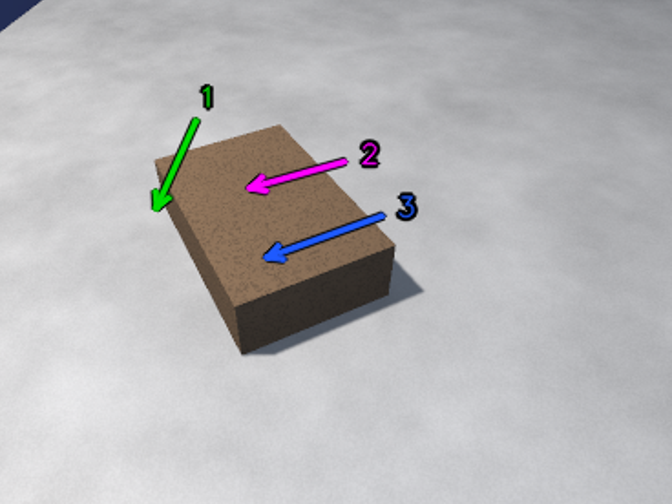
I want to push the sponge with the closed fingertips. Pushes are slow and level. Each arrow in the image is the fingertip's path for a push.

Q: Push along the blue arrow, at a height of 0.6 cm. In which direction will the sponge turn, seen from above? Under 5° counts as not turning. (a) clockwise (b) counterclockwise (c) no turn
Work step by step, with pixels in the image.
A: The push goes from [382, 215] to [267, 257].
In the image, it goes mostly left.
The center of mass is at [263, 223]. Projected to the push's height, it's at [264, 234].
The push's line passes below the center of mass.
Pushing left, below the center of mass, turns it clockwise.
Answer: a
